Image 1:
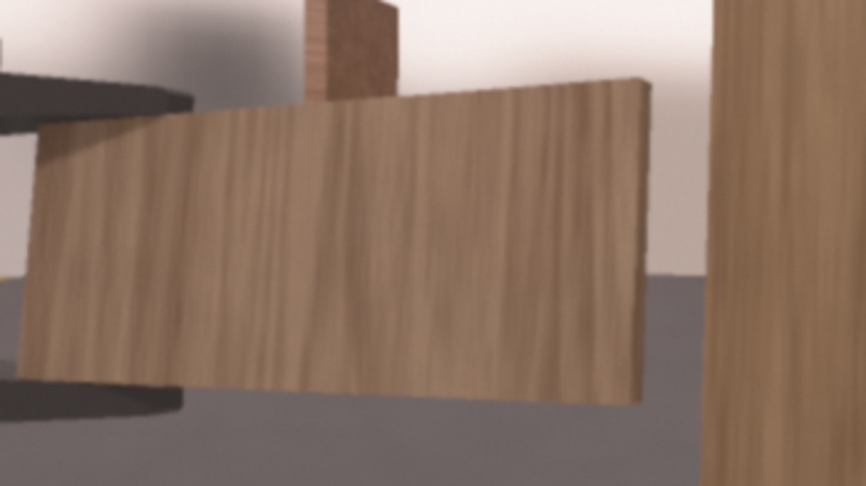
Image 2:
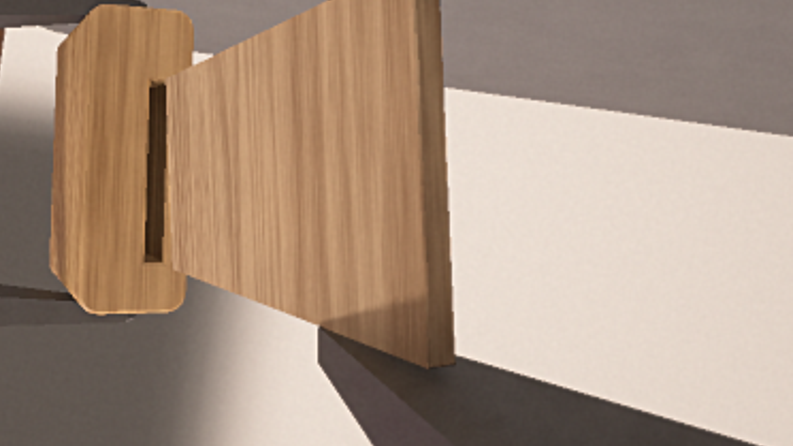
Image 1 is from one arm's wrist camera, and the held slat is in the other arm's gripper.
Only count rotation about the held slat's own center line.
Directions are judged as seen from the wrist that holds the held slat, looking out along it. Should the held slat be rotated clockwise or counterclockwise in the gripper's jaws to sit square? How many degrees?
Clockwise, 4 deg
